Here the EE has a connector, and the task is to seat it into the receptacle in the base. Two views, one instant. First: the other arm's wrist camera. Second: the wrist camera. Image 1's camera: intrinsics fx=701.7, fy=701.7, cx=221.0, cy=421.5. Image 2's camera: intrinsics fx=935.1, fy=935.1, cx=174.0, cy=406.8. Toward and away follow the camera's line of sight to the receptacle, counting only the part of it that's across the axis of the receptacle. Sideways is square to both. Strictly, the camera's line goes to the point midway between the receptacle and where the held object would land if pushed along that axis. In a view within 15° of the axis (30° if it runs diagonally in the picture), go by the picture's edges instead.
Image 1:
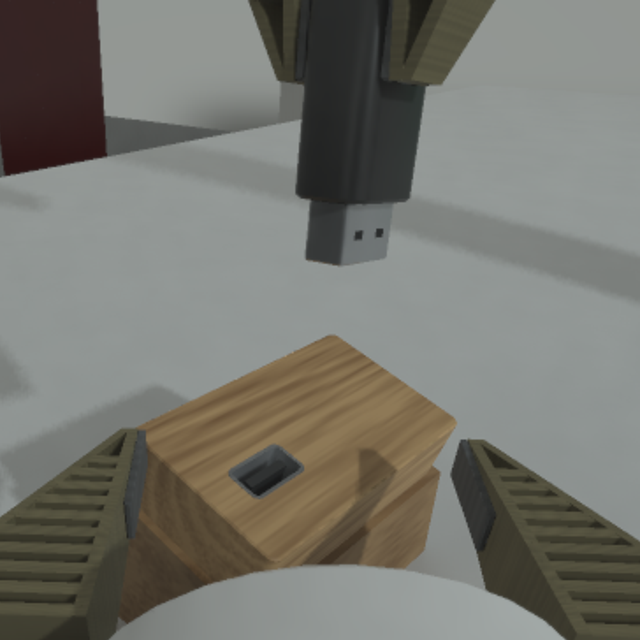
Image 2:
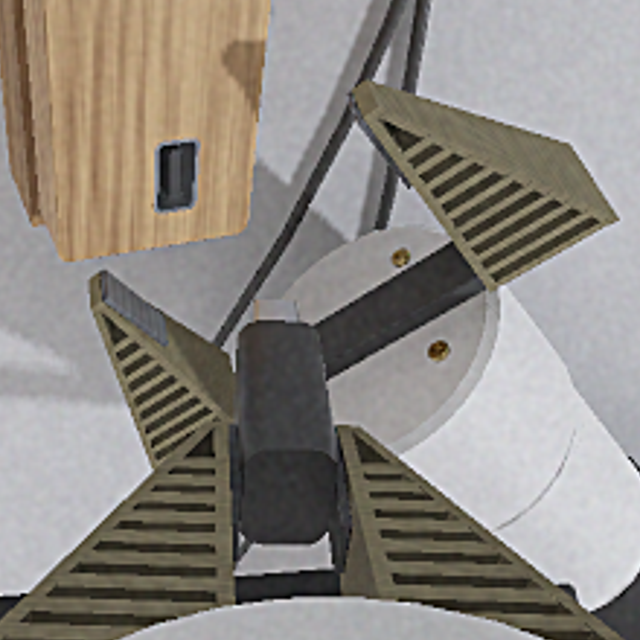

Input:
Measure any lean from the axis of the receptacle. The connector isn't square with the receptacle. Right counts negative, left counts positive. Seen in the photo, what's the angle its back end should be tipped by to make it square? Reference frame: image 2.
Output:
-14°
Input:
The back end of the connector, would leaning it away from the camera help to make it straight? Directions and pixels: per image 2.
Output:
Yes
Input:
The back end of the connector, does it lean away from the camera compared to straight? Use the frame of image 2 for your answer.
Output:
No
